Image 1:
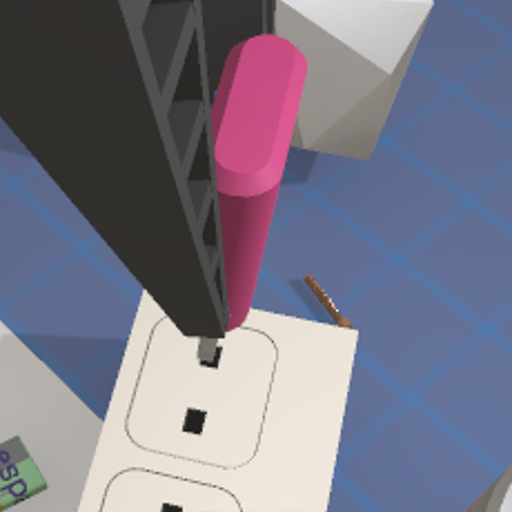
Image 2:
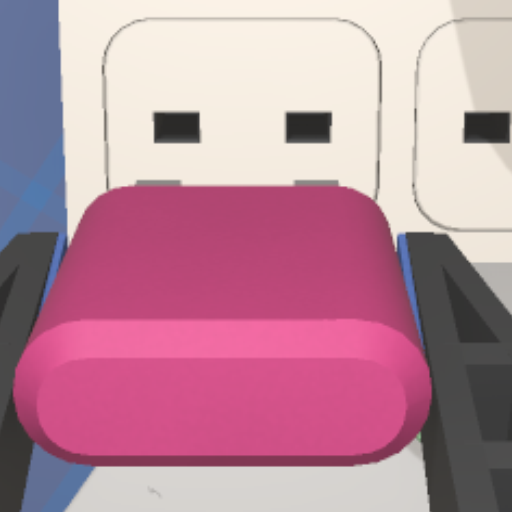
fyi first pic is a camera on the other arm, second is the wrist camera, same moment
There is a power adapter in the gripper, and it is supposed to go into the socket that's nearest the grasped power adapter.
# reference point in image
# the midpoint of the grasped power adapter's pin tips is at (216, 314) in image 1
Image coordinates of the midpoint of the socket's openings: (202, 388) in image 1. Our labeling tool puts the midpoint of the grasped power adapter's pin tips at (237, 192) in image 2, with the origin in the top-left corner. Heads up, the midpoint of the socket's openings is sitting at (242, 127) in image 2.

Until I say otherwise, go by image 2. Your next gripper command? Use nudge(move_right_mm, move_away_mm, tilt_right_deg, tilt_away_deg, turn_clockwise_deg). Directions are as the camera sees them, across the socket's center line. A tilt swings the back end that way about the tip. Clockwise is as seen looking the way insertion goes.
nudge(0.0, 0.0, 0, 0, 0)
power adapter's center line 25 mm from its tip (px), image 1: (229, 246)
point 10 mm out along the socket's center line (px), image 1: (206, 369)
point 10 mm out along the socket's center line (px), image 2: (241, 143)
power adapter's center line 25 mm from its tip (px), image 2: (232, 256)
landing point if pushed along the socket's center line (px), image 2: (242, 127)
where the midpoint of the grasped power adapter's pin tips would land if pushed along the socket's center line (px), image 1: (202, 388)
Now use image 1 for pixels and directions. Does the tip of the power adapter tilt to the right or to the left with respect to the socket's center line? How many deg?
0°
